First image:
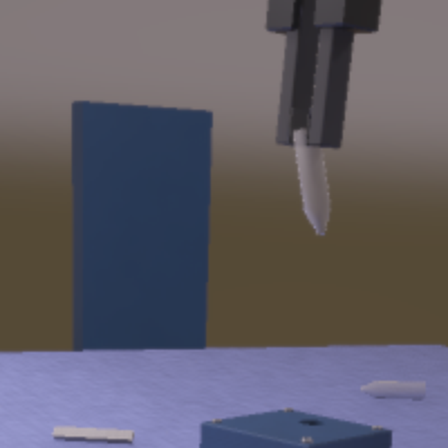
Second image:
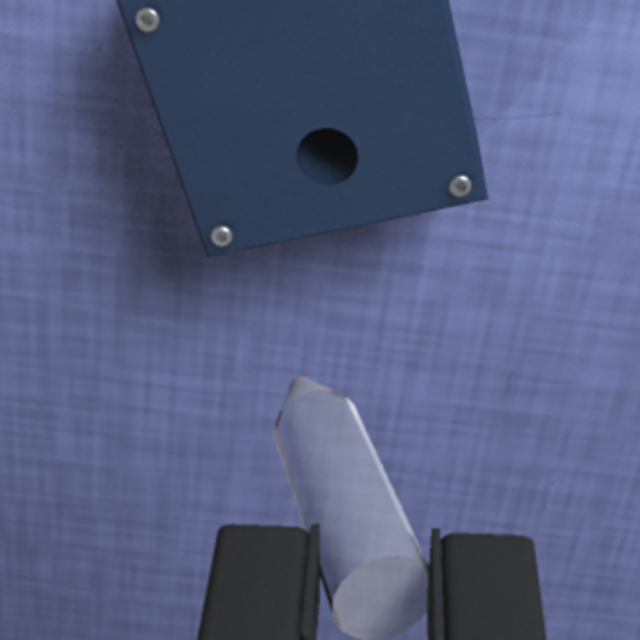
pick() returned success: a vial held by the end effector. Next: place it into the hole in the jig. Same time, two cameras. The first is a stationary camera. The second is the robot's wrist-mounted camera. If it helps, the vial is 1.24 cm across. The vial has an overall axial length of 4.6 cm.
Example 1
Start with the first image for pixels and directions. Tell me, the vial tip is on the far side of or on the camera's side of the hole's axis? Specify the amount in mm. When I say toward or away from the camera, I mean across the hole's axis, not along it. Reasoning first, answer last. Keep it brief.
The first image: leading end at [321, 233], hole at [313, 422]
The second image: leading end at [299, 385], hole at [327, 157]
Let g be the gap along the axis, d the offset away from the first image's camera, and s the offset to the right in the first image
s ≈ -1.3 mm
In the first image it looks 86.3 mm out along the axis: 0.98 g + 0.18 d = 86.3
In the second image it looks 0.5 mm across the axis (right is positive): 0.87 d - 0.49 s = 0.5
Solving: g = 88.1 mm, d = -0.2 mm
Answer: camera's side, 0.2 mm

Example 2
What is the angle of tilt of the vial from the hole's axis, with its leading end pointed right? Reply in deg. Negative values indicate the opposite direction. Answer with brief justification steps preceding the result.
Leading end at [321, 233]
30 mm back along its center line: [311, 167]
If it were straight, that would be at [325, 164]
The difference has a component of 13.6 px left
At about 2.19 px/mm, that's 13.6 / 2.19 = 6.2 mm
Its rear end leans asin(6.2 / 30) = 12° that way, so its leading end points right
Answer: 12

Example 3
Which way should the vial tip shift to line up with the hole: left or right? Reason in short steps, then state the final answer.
Leading end at [321, 233], hole at [313, 422]
Gap along the axis ≈ 87.8 mm
Pushed straight in, it lands at [310, 422]
Its miss has a component of 2.7 px left
Scale that way ≈ 2.06 px/mm
Offset = 2.7 / 2.06 = 1.3 mm
Answer: right

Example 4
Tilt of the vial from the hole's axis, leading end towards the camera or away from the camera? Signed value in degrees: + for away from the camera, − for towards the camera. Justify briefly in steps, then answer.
If it were straight, the vial would be seen about 87° from end-on
It's seen about 99° from end-on
Its rear end leans 99 - 87 = 12° away from the camera, so its leading end points towards the camera
Answer: -12
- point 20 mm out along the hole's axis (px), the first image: [315, 381]
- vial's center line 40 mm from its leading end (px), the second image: [370, 564]
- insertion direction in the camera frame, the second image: [0.04, -0.48, 0.88]
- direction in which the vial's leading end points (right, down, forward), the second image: [-0.25, -0.42, 0.87]
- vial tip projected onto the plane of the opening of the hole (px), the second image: [330, 152]

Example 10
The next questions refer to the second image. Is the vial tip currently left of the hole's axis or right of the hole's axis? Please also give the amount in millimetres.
right, 0.5 mm

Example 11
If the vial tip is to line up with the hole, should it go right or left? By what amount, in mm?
left, 0.5 mm

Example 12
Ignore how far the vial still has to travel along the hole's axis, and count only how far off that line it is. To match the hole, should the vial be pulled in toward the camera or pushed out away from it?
Pushed out
